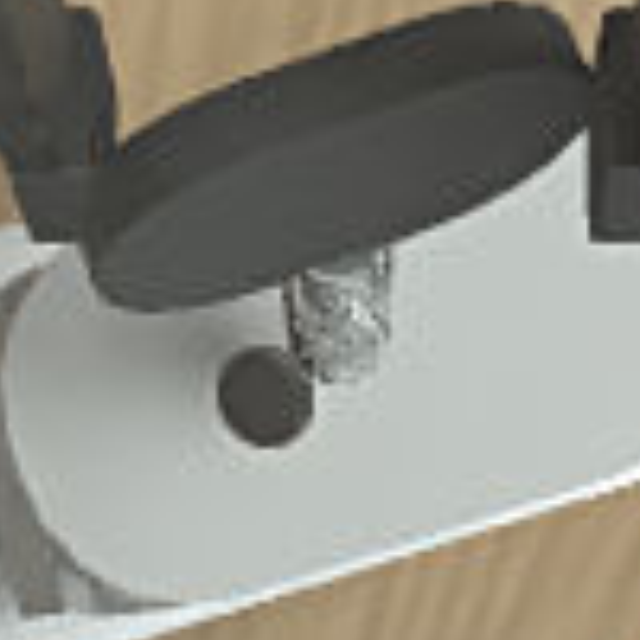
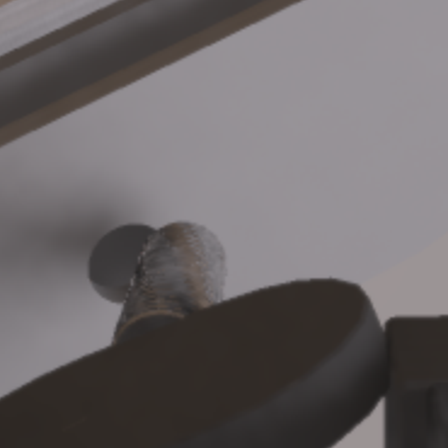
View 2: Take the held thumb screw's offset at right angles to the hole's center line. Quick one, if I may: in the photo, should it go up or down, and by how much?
Down, 4.5 mm

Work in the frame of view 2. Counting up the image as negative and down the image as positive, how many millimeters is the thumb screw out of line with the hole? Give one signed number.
-4.5 mm

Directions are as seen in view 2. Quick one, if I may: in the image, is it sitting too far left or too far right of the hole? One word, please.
right

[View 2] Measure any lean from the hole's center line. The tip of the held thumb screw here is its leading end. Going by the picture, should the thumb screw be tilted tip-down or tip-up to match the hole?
tip-up

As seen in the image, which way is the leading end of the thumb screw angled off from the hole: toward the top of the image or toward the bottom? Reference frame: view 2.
bottom

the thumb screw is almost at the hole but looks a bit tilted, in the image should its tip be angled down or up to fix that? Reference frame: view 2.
its tip should be angled up.

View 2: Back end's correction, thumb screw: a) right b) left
a

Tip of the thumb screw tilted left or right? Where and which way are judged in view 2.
Right

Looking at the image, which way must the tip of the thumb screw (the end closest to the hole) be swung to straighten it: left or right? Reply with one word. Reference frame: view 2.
left
